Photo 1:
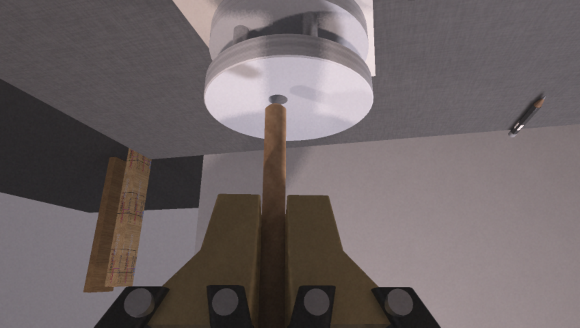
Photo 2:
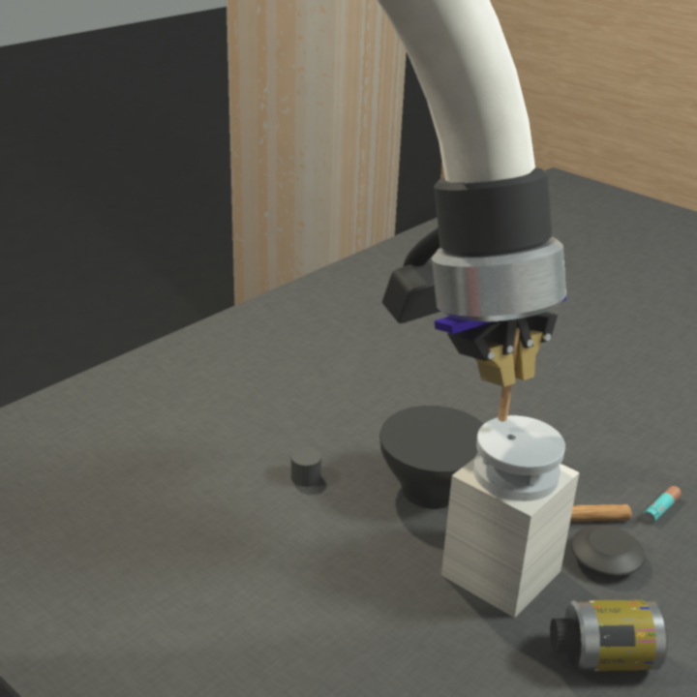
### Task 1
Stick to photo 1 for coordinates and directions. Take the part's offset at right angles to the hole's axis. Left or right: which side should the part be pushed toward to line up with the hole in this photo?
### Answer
right
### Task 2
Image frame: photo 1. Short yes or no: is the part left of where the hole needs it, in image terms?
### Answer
Yes
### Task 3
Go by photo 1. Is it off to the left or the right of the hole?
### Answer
left
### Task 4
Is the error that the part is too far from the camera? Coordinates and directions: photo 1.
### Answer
No
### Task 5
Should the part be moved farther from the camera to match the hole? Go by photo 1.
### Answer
Yes
